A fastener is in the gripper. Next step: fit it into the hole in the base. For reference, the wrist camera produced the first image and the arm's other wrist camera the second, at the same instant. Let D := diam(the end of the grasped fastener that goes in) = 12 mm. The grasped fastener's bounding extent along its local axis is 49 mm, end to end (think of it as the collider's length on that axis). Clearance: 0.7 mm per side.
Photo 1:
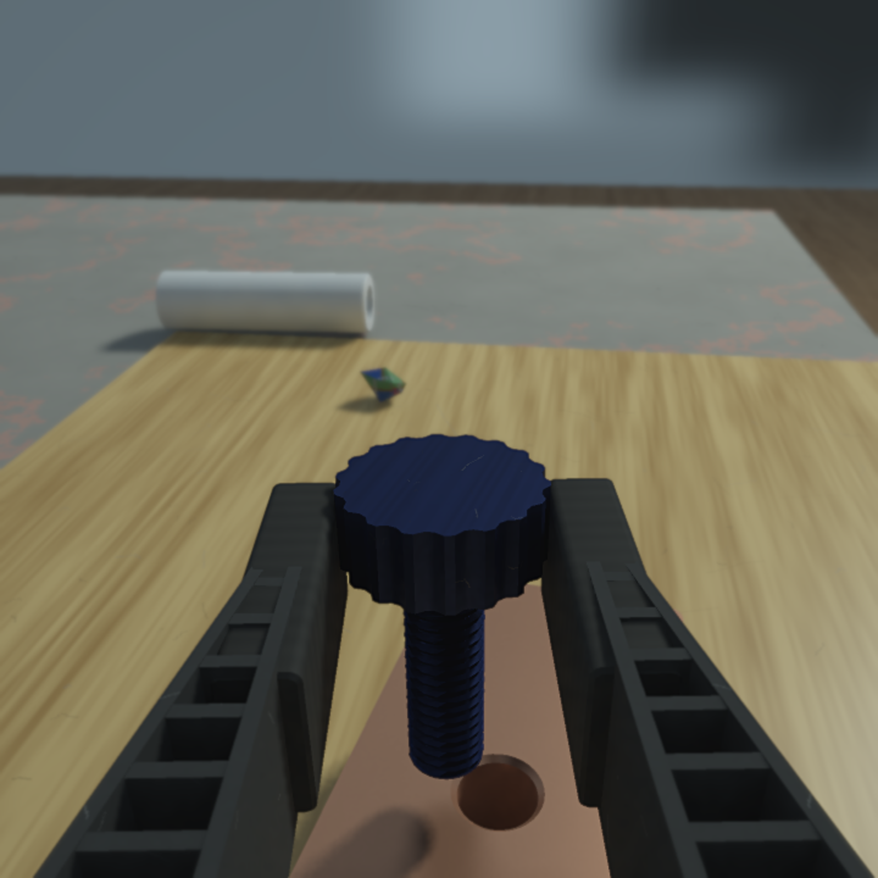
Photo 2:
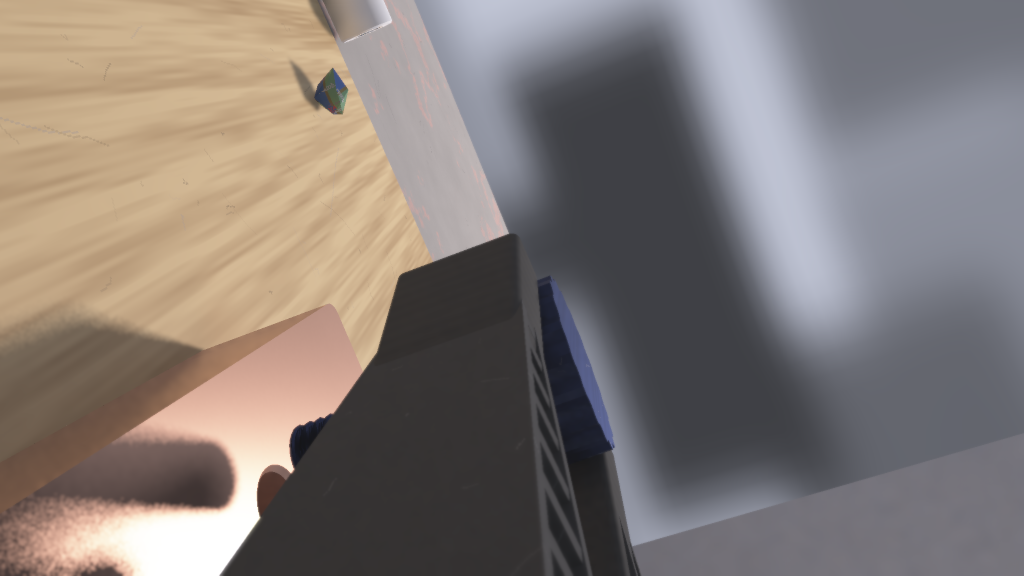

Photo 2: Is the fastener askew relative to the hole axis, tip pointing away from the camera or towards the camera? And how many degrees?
1.6 deg towards

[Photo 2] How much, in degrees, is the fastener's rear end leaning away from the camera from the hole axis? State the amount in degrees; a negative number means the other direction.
1.6

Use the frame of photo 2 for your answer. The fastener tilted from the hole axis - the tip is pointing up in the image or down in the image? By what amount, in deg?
1.1 deg down

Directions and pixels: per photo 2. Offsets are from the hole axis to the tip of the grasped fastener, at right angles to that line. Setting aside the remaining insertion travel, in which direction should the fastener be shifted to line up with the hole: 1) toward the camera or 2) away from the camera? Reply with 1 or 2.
2

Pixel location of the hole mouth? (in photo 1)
(497, 790)

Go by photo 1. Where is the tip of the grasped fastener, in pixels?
(446, 752)

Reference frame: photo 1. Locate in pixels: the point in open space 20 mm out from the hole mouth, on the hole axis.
(499, 699)

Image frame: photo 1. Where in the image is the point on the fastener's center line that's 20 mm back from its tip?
(444, 651)

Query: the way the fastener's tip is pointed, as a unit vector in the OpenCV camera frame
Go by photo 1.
[0.01, 0.90, 0.43]

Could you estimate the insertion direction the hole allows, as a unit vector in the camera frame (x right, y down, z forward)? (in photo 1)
[0.01, 0.89, 0.46]

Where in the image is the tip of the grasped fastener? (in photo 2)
(307, 459)

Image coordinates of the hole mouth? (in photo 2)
(283, 507)

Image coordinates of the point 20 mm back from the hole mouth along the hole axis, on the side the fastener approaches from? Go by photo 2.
(386, 474)

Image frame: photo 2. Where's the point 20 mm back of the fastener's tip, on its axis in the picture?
(416, 420)

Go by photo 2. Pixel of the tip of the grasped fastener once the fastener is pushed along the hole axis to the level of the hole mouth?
(257, 475)

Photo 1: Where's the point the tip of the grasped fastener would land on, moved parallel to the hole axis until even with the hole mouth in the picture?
(447, 794)

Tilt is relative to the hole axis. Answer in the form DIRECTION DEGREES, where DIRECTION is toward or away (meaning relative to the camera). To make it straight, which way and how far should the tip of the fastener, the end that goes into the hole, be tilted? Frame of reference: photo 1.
away 2.0
